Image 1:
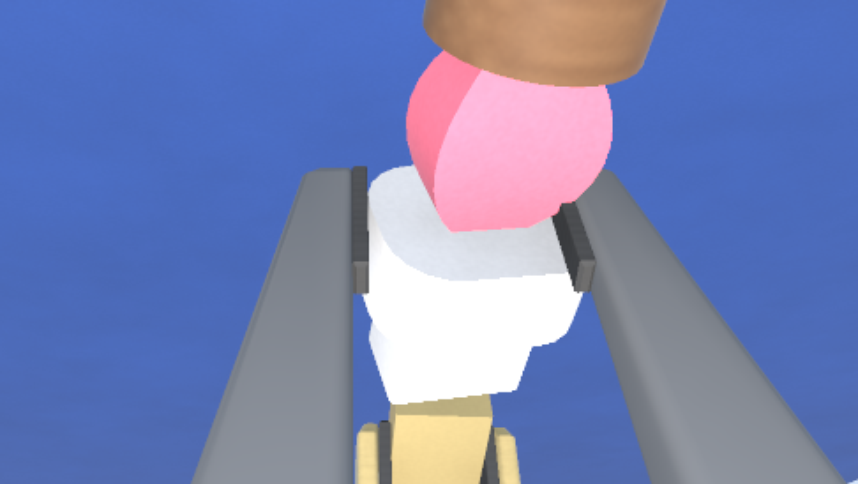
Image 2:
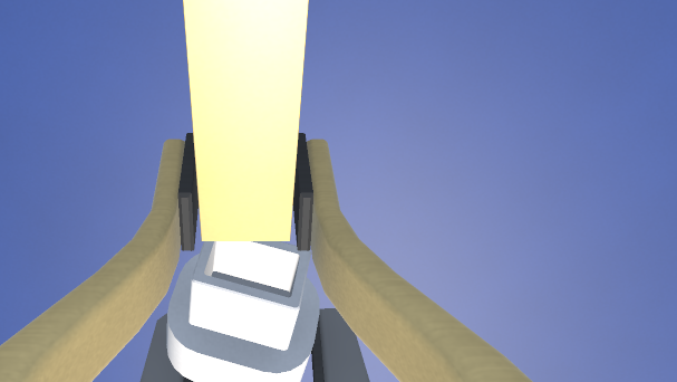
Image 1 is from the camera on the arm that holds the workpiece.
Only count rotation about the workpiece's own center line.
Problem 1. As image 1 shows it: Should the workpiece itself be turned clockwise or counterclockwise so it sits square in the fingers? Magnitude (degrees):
14.0° clockwise
